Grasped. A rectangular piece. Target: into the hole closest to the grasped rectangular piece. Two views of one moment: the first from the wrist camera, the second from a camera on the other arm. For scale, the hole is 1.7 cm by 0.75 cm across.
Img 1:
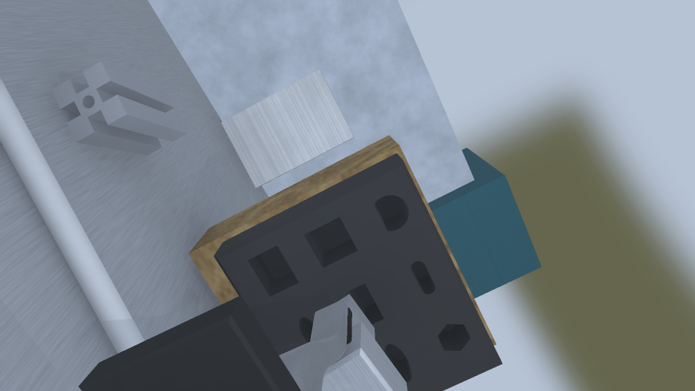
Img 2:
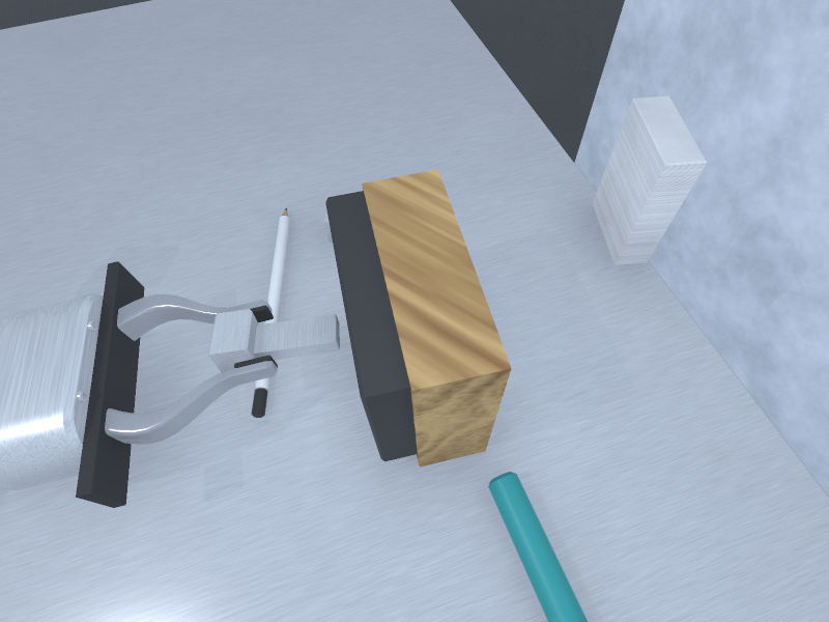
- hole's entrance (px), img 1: (366, 305)

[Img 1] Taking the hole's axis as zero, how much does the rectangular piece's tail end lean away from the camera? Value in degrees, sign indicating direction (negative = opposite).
-5
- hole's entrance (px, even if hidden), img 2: (352, 327)
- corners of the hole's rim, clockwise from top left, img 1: (347, 291), (364, 283), (384, 318), (367, 326)
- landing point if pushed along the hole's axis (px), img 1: (353, 306)
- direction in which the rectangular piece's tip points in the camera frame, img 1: [0.05, -0.18, 0.98]
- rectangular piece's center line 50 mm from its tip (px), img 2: (230, 347)
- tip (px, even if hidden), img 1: (354, 315)
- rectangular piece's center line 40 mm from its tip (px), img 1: (351, 374)
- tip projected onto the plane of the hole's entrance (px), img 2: (353, 328)

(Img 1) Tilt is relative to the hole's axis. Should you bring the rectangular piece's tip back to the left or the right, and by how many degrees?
The left, 4°

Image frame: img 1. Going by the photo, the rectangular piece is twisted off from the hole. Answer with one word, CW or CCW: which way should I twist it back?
CW
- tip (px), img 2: (338, 331)

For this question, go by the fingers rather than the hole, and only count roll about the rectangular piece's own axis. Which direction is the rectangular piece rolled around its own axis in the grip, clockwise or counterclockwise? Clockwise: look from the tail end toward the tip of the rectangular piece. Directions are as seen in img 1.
counterclockwise
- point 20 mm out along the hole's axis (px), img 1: (370, 332)
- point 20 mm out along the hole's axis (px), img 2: (308, 336)
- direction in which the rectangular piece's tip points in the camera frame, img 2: [0.99, -0.14, 0.01]

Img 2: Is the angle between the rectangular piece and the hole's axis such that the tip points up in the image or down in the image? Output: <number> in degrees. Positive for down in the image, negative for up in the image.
+4
